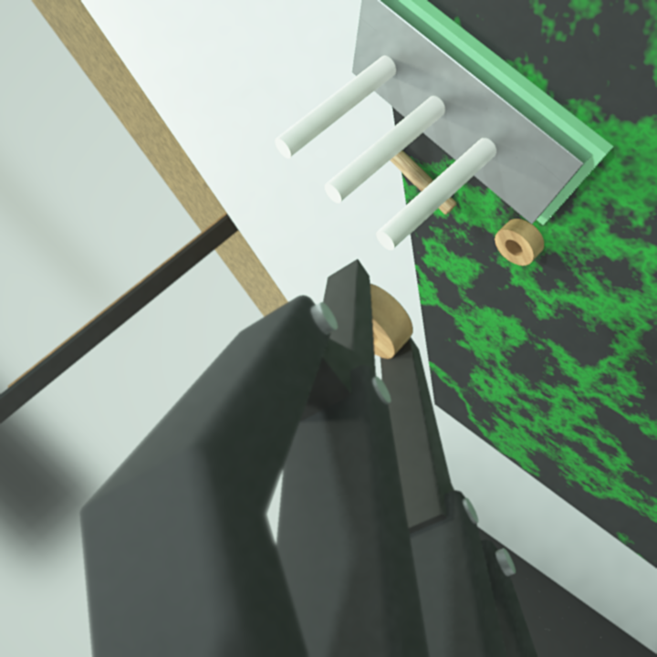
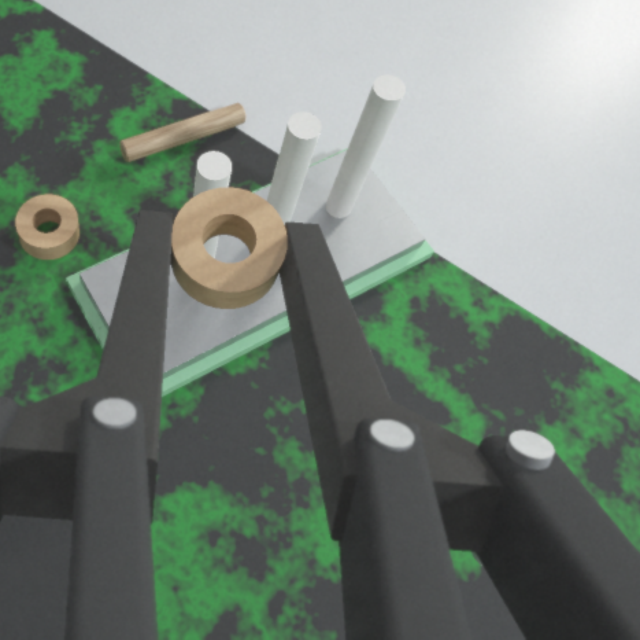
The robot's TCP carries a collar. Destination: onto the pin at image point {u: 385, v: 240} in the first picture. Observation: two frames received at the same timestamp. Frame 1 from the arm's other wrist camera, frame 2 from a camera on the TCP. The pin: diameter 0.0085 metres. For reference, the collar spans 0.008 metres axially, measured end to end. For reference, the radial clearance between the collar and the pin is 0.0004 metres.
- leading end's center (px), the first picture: (384, 310)
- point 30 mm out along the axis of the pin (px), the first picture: (326, 294)
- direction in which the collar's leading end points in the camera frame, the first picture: [0.66, -0.67, 0.32]
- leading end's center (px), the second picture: (225, 258)
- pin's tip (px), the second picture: (214, 165)
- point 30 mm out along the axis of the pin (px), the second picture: (226, 84)
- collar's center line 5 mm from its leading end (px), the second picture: (227, 246)
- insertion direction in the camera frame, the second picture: [-0.03, 0.46, 0.89]
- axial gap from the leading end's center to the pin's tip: 34.4 mm
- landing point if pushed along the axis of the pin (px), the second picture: (209, 332)
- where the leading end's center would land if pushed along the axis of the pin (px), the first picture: (465, 232)

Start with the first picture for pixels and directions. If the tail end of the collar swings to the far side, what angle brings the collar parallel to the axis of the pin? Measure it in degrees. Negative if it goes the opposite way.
3

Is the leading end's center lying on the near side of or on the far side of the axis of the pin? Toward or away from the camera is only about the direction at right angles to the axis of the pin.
near side

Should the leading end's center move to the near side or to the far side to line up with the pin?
far side

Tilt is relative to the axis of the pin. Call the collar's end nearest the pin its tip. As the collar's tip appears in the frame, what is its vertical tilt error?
Tip tilted up

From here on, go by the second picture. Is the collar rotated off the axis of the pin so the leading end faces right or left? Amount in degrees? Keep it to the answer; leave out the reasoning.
0 deg
